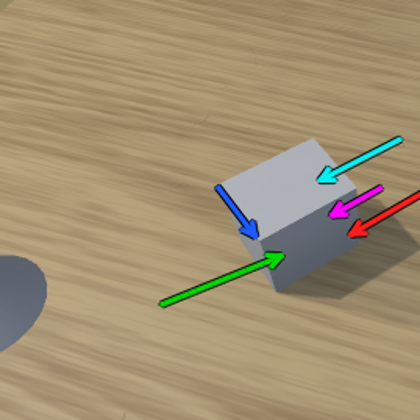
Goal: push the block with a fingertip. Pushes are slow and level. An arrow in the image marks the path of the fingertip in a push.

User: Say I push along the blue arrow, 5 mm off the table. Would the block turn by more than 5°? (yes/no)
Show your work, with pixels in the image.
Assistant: The push goes from [218, 187] to [255, 235].
In the image, it goes mostly down.
The center of mass is at [294, 215]. Projected to the push's height, it's at [298, 235].
The push's line passes left of the center of mass.
Pushing down, left of the center of mass, turns it counterclockwise.
Answer: yes
